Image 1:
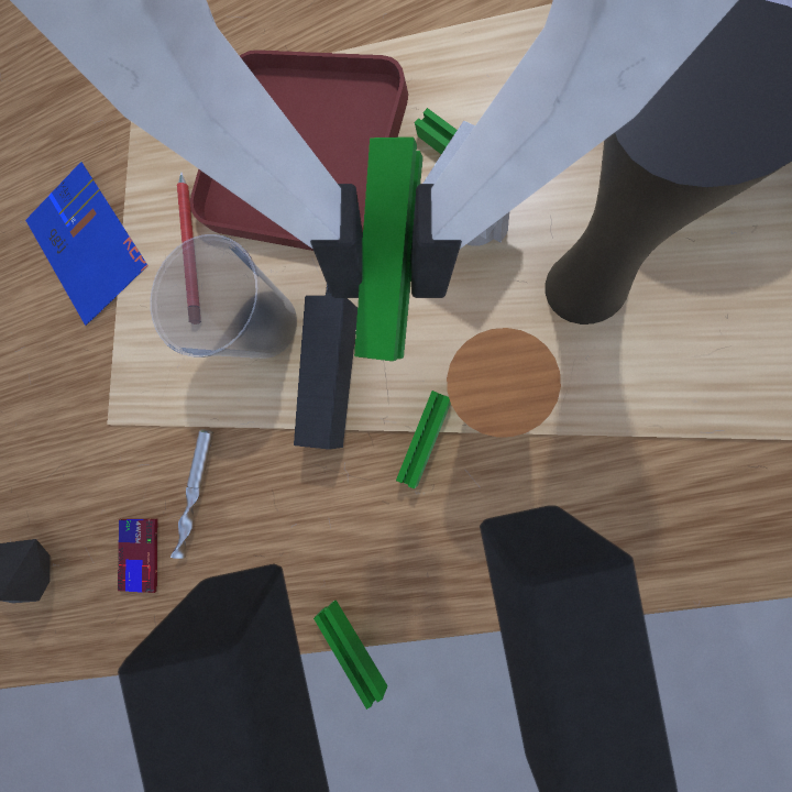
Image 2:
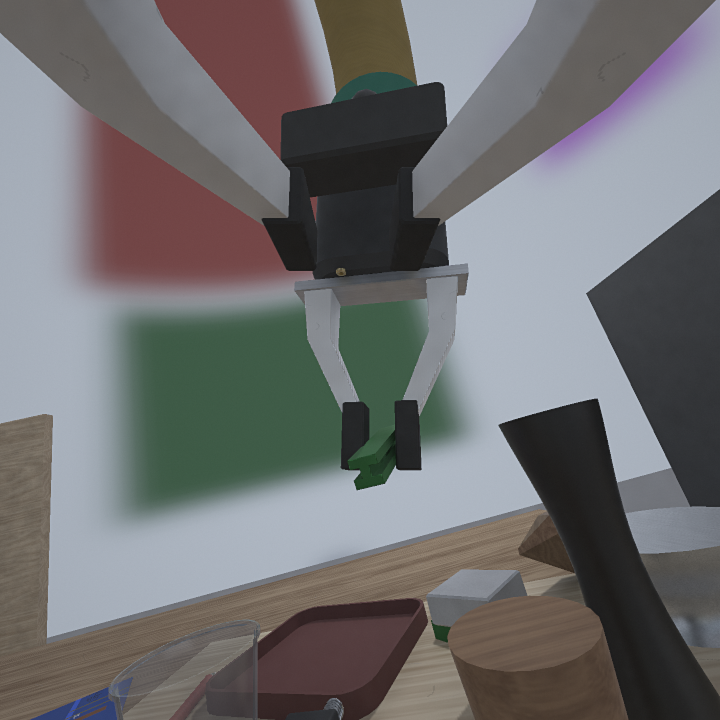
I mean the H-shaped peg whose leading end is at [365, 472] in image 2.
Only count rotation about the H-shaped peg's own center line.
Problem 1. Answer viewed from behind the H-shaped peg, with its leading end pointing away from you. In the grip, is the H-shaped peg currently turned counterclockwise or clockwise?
Clockwise

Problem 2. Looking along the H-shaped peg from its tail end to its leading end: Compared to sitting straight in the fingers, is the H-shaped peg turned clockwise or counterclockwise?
Clockwise

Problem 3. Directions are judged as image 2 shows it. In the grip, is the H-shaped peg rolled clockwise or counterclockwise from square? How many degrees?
15° counterclockwise

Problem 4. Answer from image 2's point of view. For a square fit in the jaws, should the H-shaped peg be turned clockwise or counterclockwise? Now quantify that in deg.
15° clockwise
